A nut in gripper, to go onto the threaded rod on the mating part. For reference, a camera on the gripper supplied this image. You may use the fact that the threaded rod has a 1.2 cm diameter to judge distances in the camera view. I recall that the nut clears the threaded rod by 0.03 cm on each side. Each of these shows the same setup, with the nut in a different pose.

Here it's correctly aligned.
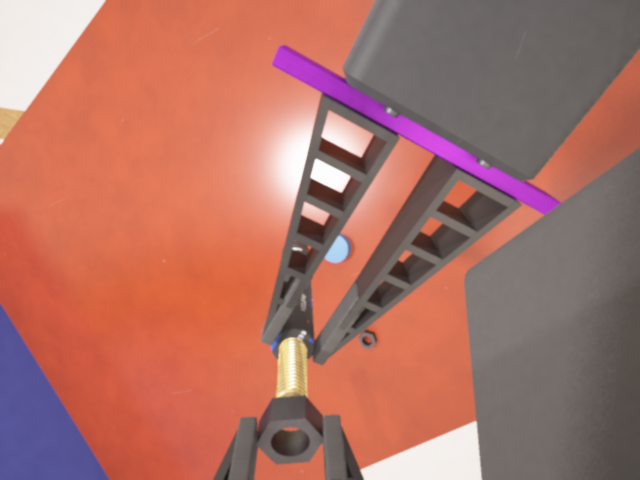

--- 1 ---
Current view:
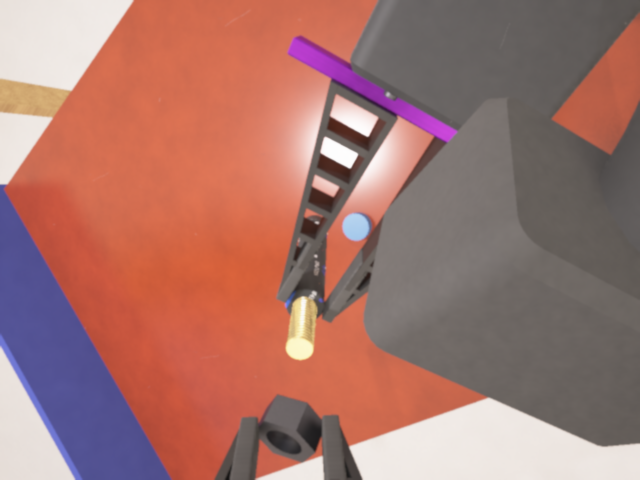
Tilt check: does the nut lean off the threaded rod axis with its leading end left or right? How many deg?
Right, 16.6°
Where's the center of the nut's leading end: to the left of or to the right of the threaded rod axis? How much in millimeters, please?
Right, 1.5 mm
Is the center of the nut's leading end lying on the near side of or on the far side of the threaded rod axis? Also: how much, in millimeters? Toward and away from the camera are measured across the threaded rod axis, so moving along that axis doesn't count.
Far side, 0.9 mm

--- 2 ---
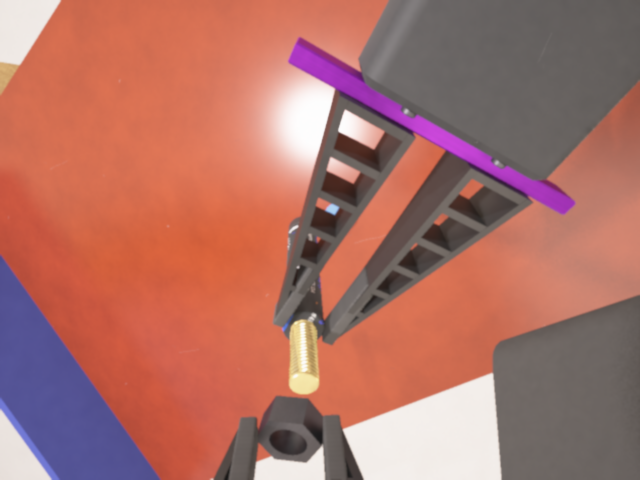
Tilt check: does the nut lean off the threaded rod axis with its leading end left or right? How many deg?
Right, 11.0°
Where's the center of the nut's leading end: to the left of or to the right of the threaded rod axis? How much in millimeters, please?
Left, 3.5 mm
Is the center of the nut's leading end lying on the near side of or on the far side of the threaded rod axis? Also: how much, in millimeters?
Near side, 2.8 mm

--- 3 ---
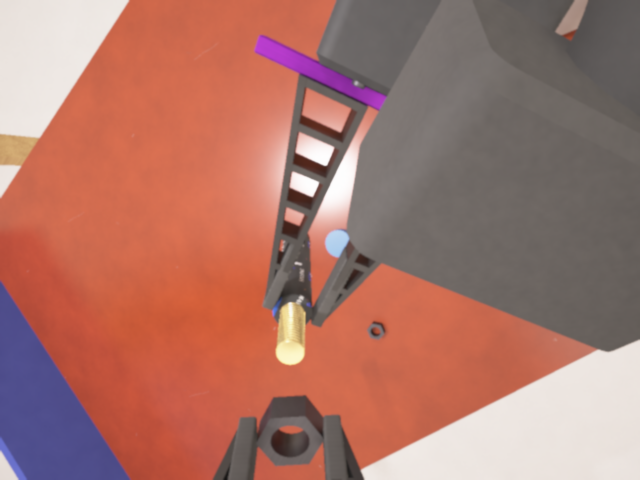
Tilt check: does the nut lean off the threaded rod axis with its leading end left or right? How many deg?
Right, 1.1°
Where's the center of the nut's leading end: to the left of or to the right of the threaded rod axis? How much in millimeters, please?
Right, 1.7 mm
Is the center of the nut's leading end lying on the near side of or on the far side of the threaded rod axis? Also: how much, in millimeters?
Far side, 7.6 mm

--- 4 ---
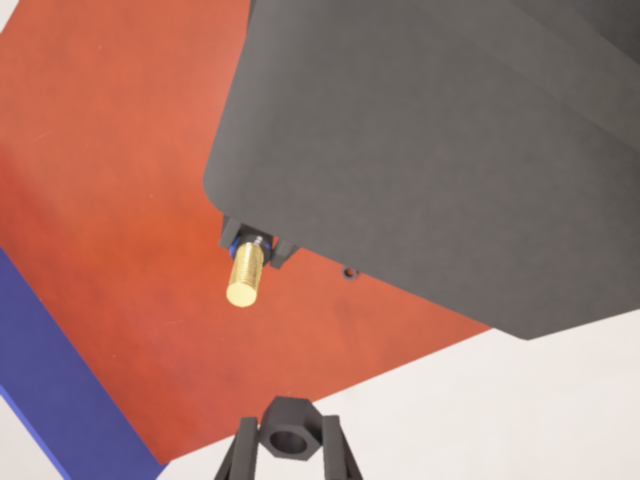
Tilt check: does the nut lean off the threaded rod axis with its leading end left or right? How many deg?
Right, 10.6°
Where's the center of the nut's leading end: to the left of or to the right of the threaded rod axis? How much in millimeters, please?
Right, 23.9 mm
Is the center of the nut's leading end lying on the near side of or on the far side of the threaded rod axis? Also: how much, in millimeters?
Far side, 22.2 mm

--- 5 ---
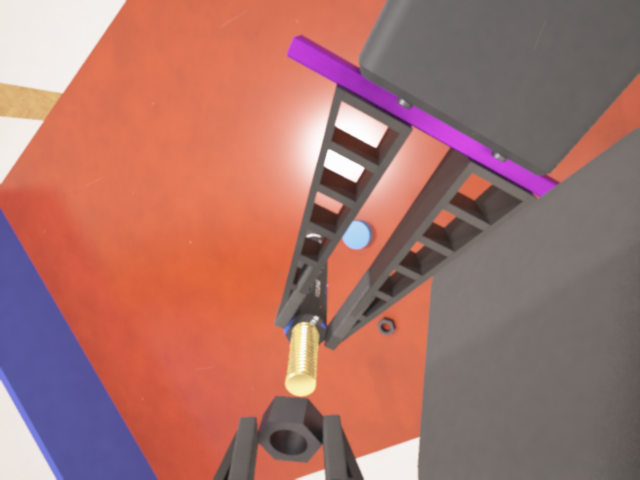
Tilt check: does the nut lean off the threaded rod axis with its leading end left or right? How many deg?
Right, 5.5°
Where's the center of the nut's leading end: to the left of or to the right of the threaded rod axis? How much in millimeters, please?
Left, 1.2 mm
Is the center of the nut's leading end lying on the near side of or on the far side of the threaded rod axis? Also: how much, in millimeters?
Far side, 1.1 mm

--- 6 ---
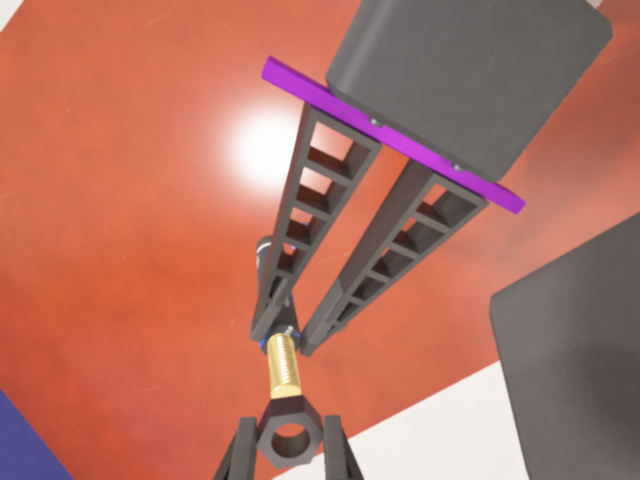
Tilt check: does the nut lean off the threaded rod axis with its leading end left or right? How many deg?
Right, 1.7°
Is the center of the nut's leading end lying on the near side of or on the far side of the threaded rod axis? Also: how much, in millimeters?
Near side, 3.4 mm

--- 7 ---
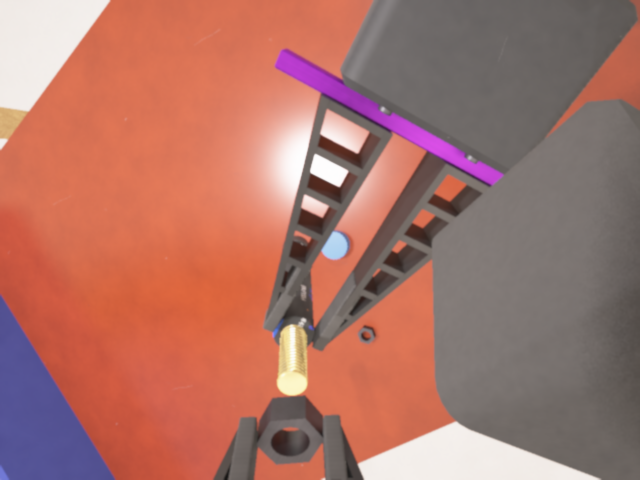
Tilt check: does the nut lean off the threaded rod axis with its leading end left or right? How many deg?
0.0°
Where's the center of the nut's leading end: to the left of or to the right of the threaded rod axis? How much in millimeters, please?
Left, 0.1 mm
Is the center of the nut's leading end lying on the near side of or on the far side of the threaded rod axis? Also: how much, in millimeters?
Near side, 0.1 mm
